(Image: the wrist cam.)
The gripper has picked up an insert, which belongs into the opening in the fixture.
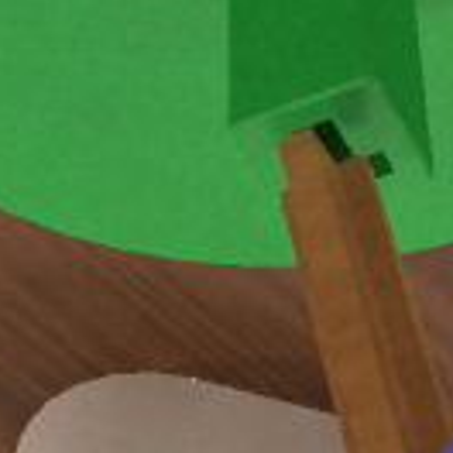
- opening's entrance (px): (331, 156)
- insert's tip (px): (312, 162)
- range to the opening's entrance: 15.3 cm
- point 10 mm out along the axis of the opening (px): (337, 251)
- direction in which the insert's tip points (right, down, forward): [-0.20, -0.62, 0.76]
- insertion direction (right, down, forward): [-0.03, -0.62, 0.79]
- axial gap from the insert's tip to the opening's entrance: 0.004 m
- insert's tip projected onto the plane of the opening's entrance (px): (311, 129)
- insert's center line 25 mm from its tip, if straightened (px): (324, 430)
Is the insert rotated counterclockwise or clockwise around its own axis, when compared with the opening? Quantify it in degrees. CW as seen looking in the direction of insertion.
0 degrees
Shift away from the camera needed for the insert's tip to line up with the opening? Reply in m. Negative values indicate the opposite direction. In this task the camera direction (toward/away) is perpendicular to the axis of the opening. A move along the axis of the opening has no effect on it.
0.003
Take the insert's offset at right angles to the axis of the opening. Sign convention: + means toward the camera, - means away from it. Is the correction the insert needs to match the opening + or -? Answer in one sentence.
The correction is -.
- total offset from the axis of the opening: 0.003 m
